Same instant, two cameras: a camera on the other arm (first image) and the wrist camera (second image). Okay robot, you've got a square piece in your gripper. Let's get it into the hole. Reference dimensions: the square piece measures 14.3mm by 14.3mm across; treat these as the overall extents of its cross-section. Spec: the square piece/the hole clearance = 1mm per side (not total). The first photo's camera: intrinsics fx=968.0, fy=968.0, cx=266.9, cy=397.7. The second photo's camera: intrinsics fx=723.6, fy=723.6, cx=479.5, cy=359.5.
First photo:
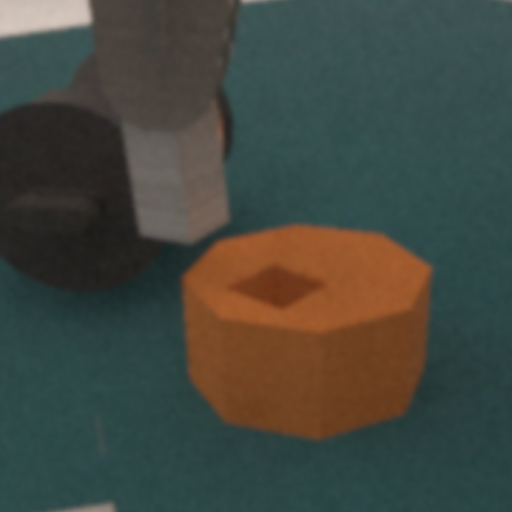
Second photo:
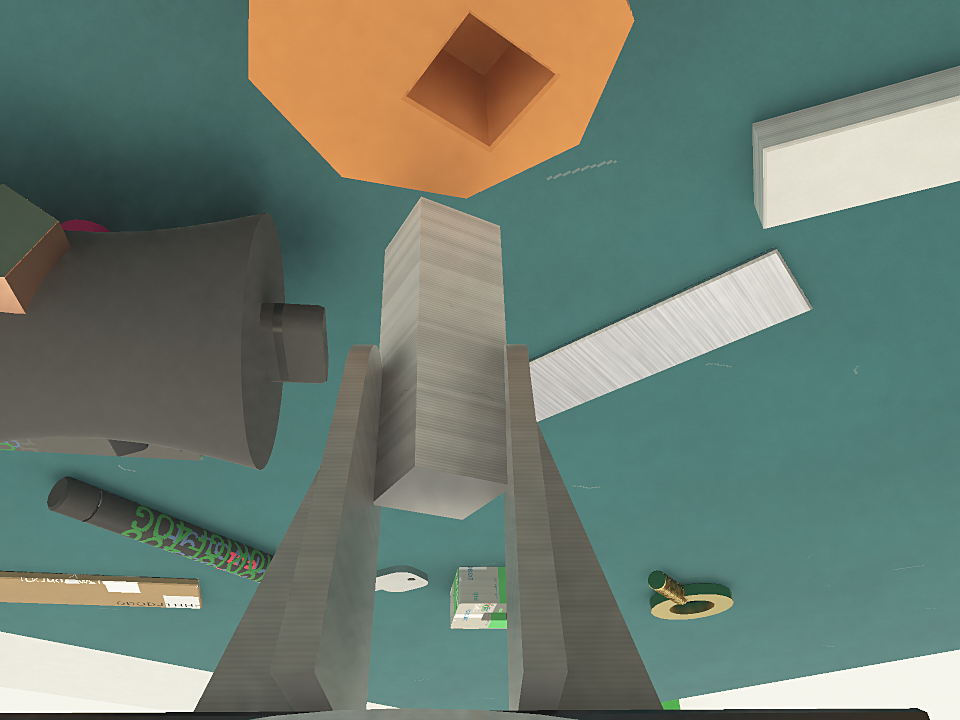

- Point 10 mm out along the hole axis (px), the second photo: (483, 128)
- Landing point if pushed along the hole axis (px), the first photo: (188, 270)
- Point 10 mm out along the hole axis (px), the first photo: (277, 242)
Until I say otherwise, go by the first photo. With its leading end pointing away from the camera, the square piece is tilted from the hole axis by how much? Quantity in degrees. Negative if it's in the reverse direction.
-1
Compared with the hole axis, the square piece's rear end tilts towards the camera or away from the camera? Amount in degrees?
Away, 1°
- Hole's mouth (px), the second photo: (480, 87)
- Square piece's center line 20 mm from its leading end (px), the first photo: (172, 139)
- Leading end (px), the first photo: (185, 227)
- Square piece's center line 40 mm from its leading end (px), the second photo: (440, 457)
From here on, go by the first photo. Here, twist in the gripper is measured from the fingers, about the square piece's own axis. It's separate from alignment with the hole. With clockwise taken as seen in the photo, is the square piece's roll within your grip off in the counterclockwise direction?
No
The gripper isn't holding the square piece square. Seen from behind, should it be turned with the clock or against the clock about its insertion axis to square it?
It should be turned against the clock.
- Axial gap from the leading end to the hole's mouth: 10 mm
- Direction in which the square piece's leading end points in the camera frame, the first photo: [0.09, 0.85, 0.51]
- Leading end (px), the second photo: (441, 238)
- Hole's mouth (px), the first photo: (278, 284)
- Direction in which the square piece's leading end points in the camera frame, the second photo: [-0.03, -0.85, 0.53]
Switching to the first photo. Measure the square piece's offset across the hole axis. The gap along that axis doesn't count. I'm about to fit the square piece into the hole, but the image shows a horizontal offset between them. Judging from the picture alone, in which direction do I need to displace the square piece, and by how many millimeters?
Right, 20 mm.
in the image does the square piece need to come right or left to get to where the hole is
right
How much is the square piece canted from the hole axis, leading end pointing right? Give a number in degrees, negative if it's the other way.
+4
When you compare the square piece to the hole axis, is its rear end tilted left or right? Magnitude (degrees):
Left, 4°
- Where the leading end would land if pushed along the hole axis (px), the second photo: (440, 196)
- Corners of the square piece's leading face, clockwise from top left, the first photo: (140, 234), (179, 212), (229, 220), (190, 243)
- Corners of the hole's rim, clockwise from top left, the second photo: (469, 14), (555, 76), (489, 149), (406, 98)
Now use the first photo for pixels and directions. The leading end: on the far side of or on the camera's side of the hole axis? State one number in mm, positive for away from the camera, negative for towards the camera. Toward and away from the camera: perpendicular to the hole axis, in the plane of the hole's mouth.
+10
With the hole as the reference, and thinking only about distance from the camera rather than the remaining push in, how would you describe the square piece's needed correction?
Closer to the camera
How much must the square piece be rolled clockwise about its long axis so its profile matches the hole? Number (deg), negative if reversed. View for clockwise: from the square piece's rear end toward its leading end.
+8
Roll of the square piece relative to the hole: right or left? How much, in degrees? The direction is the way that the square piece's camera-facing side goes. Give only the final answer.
Right, 8°
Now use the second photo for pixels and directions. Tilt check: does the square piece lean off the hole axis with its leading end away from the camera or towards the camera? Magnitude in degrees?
Towards, 4°
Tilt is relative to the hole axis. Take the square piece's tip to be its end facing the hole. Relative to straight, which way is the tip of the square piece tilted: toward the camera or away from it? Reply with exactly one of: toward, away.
toward
